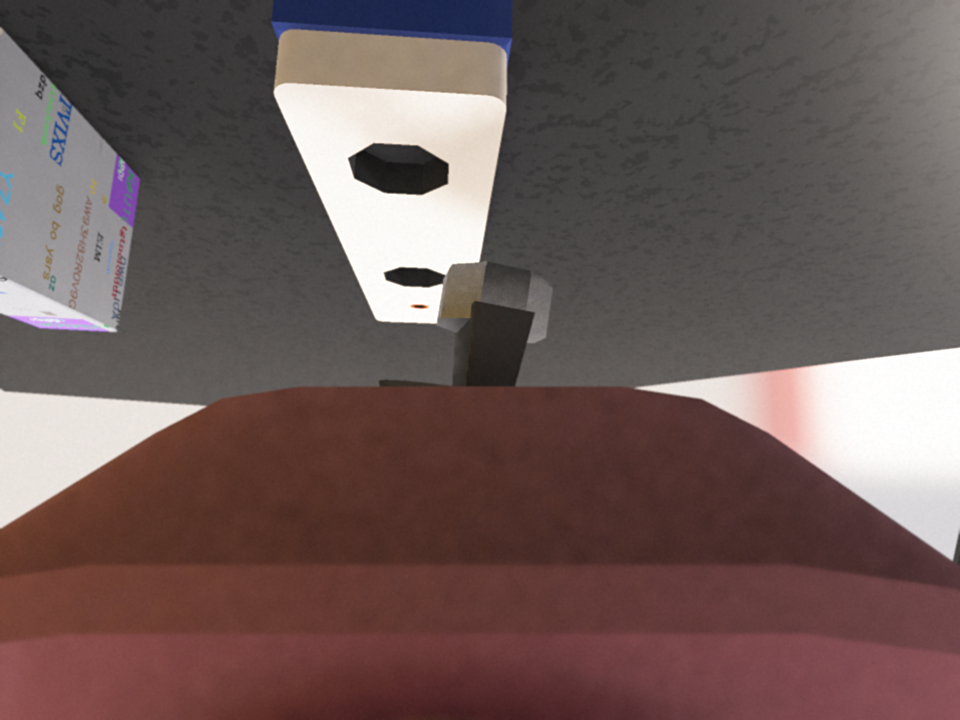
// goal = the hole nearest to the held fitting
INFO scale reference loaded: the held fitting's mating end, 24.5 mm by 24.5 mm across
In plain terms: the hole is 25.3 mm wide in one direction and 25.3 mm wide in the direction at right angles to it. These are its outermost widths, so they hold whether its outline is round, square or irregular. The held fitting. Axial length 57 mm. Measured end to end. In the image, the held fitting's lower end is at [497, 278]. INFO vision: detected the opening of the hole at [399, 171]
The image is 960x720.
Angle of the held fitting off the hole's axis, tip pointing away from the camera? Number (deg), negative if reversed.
-4

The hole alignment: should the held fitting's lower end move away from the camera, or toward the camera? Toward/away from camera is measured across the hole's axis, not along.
Away

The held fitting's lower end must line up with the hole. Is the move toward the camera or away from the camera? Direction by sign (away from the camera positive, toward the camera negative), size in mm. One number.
8.8

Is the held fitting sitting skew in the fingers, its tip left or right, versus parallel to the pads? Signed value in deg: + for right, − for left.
9

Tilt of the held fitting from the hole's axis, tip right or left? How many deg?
Right, 7°

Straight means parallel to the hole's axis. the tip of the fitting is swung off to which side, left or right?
right
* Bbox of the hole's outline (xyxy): [348, 143, 448, 195]
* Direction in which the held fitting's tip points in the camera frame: [0.15, -0.98, 0.12]
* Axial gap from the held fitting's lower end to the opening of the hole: 31.0 mm
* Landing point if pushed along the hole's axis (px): [499, 158]
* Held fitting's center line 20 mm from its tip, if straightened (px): [496, 361]
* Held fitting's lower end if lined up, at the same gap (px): [393, 285]
